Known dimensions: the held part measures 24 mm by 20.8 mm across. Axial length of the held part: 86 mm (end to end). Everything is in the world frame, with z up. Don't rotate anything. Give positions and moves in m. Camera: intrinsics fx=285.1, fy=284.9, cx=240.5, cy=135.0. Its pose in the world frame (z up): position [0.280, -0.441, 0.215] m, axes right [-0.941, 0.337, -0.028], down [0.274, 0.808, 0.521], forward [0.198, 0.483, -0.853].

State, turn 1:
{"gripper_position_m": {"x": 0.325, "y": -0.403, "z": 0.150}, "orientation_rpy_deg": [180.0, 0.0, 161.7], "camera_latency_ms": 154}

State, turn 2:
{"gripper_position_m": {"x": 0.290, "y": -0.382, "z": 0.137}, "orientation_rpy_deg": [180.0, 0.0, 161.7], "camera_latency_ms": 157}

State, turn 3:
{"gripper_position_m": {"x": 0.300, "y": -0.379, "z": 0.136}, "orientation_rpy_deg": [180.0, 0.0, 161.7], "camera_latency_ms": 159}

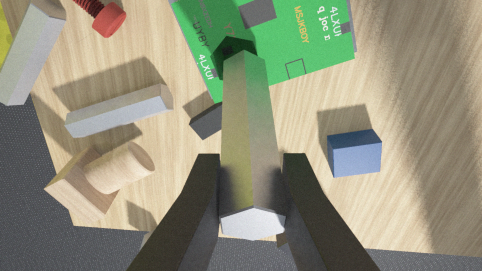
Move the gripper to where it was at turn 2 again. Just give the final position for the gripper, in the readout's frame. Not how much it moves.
{"x": 0.290, "y": -0.382, "z": 0.137}

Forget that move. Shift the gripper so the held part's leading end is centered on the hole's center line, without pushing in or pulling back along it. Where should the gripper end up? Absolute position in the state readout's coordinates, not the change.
{"x": 0.304, "y": -0.383, "z": 0.136}

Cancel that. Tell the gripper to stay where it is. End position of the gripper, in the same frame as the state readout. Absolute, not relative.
{"x": 0.300, "y": -0.379, "z": 0.136}
